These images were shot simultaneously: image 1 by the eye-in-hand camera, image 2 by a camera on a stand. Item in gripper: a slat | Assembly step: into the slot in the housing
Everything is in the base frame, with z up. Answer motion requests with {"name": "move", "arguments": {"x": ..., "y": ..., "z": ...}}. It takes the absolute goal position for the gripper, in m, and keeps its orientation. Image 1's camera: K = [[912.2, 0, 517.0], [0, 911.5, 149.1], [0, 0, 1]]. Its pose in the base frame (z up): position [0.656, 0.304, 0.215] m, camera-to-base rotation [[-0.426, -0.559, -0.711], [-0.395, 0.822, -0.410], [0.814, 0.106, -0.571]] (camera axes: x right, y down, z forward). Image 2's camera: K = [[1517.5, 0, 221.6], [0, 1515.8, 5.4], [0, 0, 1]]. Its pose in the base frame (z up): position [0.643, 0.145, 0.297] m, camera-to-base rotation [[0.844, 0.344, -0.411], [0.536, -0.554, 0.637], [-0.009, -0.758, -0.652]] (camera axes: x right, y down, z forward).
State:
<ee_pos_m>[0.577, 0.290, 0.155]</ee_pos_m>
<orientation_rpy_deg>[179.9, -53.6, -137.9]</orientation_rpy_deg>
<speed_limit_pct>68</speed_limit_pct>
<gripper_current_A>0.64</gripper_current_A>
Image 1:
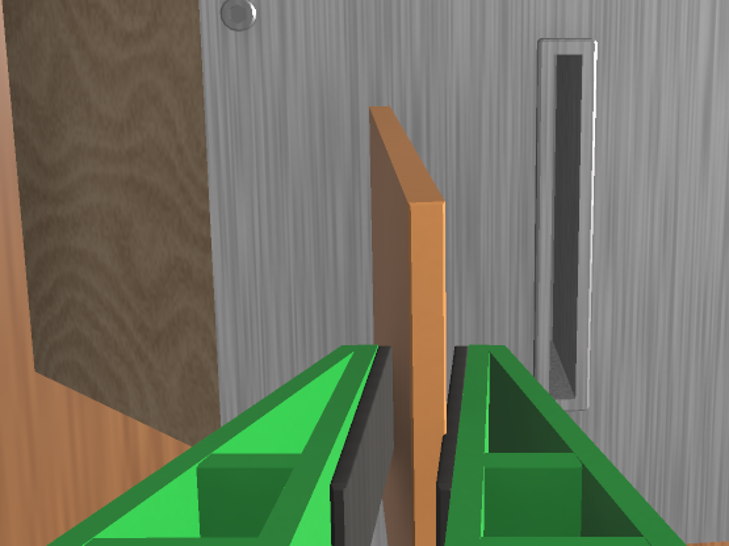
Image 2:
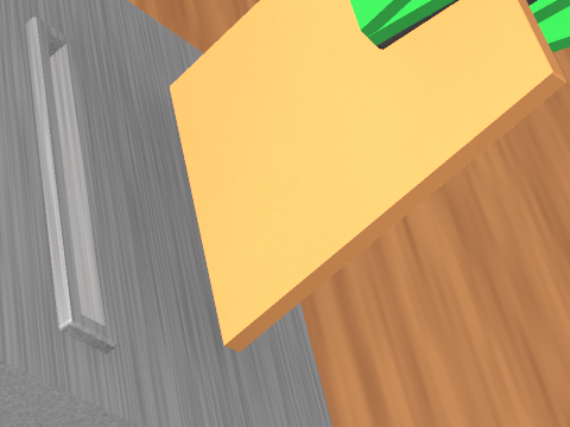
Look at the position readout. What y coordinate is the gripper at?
0.290

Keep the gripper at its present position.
{"name": "move", "arguments": {"x": 0.577, "y": 0.290, "z": 0.155}}
